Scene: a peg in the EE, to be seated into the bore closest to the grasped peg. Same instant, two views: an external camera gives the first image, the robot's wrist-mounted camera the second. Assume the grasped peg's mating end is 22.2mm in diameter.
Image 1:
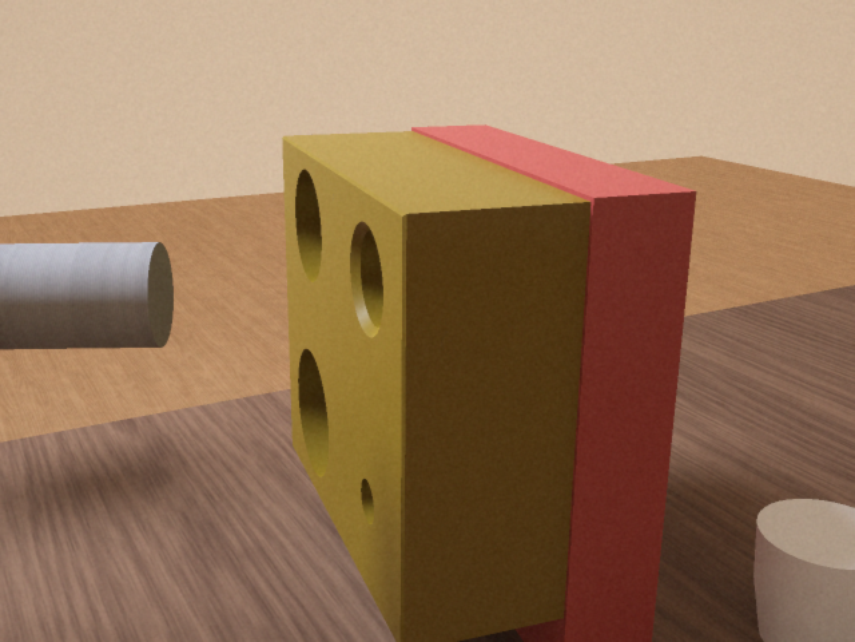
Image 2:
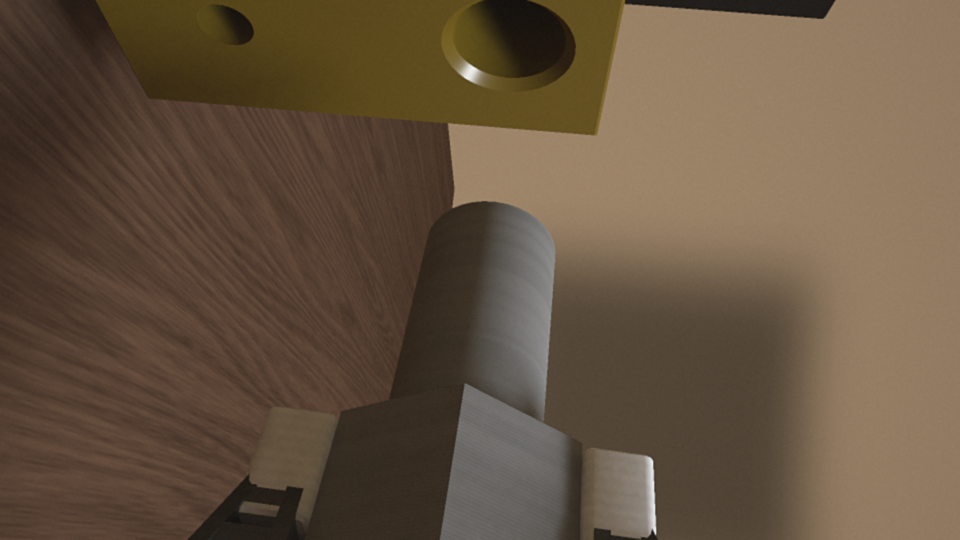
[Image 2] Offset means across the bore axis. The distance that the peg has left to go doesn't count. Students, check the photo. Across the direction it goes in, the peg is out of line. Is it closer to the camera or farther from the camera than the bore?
Farther
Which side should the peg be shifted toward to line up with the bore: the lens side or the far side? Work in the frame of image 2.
the lens side
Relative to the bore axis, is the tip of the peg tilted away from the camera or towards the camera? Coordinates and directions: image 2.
away
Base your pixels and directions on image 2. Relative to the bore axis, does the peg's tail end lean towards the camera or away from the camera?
towards
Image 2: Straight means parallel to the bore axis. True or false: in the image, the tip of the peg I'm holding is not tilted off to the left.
True
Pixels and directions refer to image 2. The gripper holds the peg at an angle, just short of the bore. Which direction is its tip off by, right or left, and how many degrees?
Right, 2 degrees
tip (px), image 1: [161, 294]
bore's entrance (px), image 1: [365, 279]
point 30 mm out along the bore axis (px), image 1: [233, 291]
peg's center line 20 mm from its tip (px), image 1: [65, 295]
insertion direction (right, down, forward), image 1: [0.94, -0.10, 0.33]
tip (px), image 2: [490, 251]
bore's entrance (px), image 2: [508, 47]
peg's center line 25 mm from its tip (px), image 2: [473, 363]
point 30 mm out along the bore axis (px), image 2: [493, 174]
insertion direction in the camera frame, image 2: [0.10, -0.88, 0.46]
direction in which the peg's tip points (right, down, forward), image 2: [0.11, -0.68, 0.72]
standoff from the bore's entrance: 45.3 mm
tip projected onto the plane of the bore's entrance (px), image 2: [512, 51]
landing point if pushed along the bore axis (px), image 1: [367, 277]
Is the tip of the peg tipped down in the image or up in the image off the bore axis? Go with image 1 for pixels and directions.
down
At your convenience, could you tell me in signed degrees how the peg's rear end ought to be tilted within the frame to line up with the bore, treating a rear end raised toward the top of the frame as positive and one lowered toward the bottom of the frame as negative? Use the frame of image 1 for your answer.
-4°
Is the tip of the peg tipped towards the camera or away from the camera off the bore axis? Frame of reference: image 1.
towards
